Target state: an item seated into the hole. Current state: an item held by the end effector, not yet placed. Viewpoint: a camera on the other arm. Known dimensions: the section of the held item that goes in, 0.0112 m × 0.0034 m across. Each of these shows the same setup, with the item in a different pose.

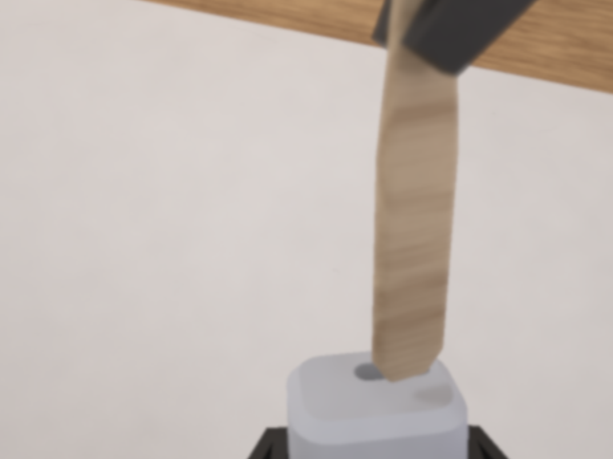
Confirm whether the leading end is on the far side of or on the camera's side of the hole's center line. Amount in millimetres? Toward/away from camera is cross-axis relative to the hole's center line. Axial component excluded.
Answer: 6 mm to the camera's side

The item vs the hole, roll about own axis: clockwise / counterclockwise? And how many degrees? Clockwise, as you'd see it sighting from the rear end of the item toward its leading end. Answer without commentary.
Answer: 12° counterclockwise
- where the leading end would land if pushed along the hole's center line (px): (406, 395)

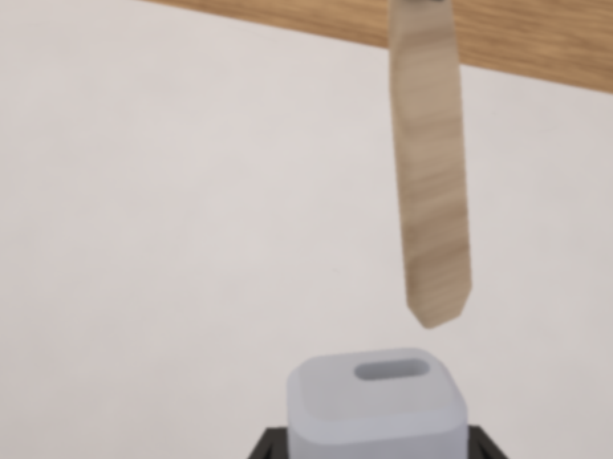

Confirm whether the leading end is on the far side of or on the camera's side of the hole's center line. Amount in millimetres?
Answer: 3 mm to the camera's side

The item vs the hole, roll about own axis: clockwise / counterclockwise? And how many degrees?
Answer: 20° counterclockwise
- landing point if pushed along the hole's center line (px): (441, 386)

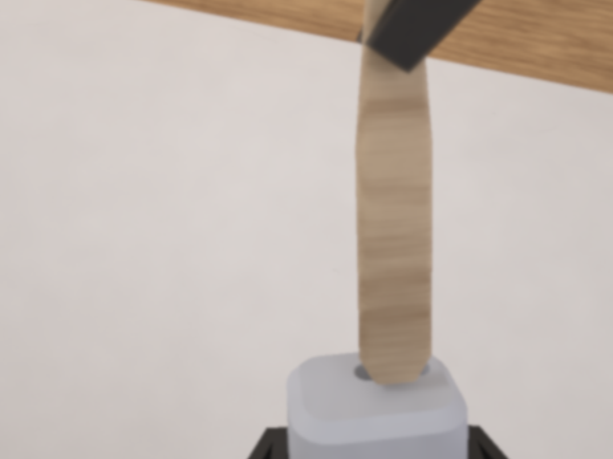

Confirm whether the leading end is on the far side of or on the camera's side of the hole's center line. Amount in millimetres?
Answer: 4 mm to the camera's side

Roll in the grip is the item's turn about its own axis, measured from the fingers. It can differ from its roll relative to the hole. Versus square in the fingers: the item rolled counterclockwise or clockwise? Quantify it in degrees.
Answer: 0°

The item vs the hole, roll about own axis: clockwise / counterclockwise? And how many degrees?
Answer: 0°
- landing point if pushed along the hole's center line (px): (395, 386)

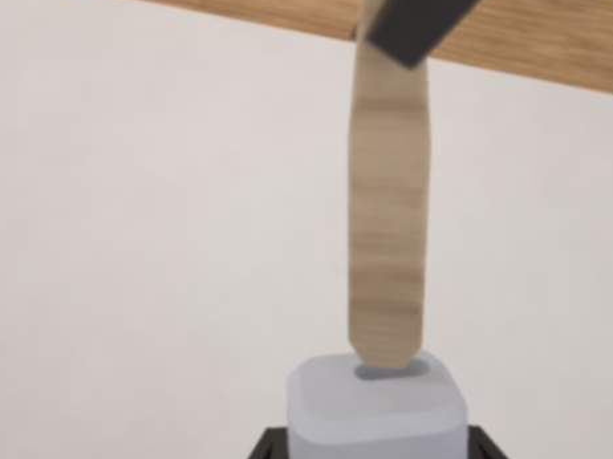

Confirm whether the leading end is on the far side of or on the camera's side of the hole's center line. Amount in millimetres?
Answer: 3 mm to the camera's side

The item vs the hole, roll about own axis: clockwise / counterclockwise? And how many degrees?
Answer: 15° clockwise
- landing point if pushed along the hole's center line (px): (384, 380)

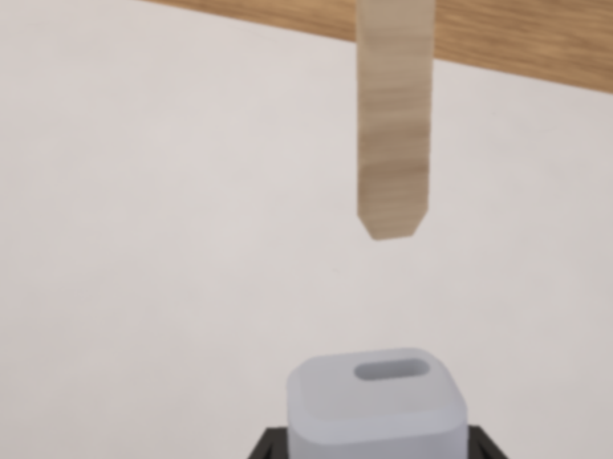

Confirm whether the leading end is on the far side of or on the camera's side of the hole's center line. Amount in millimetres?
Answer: 0 mm

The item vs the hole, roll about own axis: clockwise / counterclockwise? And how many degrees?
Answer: 5° counterclockwise
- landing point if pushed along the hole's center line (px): (393, 369)

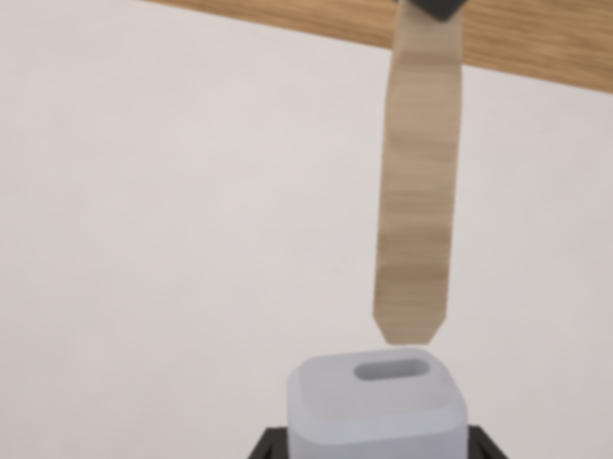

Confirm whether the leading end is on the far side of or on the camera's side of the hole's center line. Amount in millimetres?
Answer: 4 mm to the camera's side

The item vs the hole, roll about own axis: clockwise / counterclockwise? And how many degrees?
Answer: 0°
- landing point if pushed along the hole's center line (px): (407, 386)

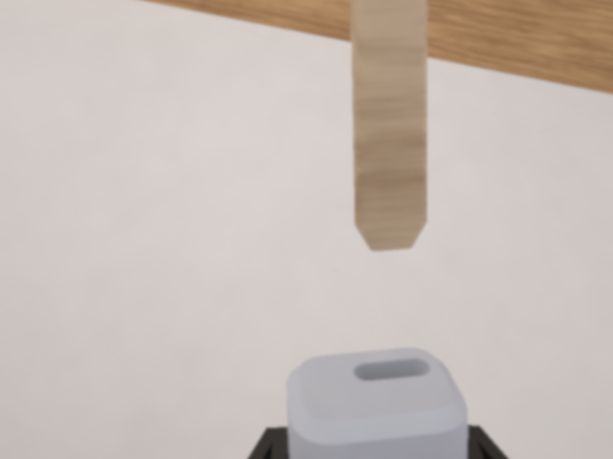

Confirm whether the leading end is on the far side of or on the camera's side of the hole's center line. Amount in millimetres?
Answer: 0 mm

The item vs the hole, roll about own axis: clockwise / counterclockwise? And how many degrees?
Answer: 0°
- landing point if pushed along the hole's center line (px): (392, 369)
